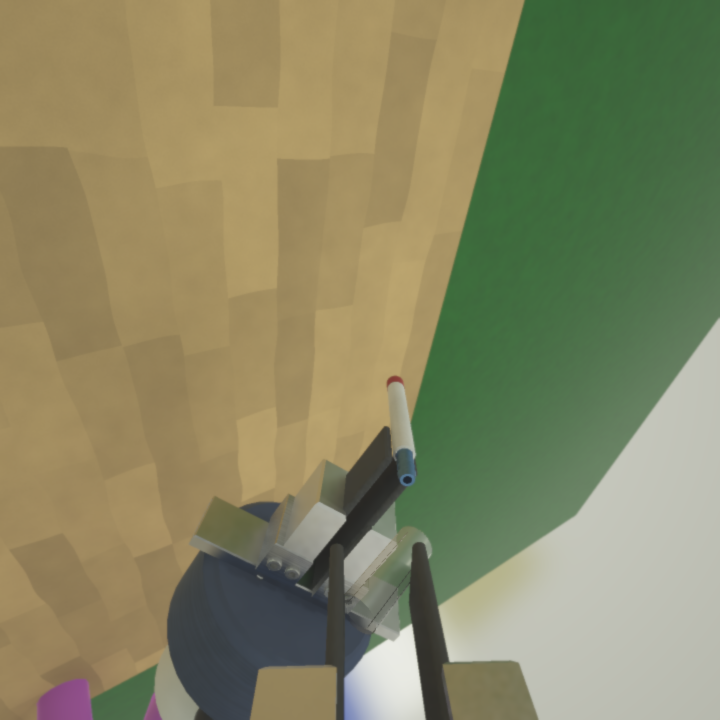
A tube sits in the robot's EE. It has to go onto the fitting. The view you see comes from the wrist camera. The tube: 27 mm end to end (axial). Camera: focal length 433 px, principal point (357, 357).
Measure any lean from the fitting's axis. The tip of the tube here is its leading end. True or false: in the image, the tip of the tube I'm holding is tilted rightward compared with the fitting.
True

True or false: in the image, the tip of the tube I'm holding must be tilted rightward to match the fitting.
False

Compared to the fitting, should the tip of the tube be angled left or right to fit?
Left.

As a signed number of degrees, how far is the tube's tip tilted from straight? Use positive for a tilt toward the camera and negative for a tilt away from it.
-6°

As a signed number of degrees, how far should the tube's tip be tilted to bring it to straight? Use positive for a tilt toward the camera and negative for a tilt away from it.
+6°
